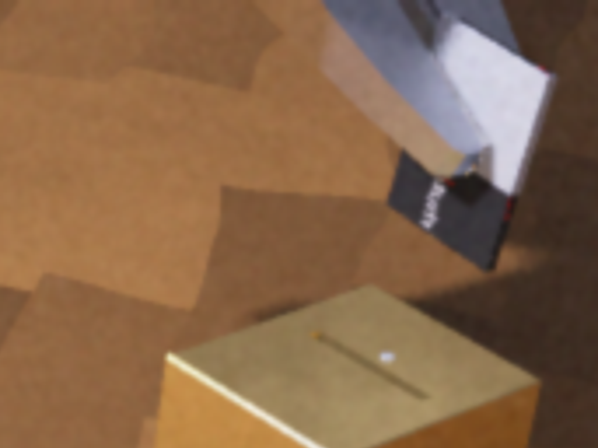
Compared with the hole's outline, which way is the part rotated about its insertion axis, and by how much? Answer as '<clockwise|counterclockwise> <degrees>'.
clockwise 5
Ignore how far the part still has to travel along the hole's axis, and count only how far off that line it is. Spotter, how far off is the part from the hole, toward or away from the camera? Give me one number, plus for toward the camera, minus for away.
-20.9 mm
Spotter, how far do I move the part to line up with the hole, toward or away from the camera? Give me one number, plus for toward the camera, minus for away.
+20.9 mm
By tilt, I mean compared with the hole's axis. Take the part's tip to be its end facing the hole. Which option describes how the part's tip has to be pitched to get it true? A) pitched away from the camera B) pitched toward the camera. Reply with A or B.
A
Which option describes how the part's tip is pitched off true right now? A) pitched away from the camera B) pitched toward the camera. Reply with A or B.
B
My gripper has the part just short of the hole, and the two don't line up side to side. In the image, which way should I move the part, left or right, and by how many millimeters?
Left, 7.1 mm
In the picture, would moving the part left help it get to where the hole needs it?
Yes
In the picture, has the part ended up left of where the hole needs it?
No
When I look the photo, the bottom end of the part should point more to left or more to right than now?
right
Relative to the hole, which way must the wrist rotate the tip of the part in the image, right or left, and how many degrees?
Right, 6 degrees
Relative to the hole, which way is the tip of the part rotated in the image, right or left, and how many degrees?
Left, 6 degrees
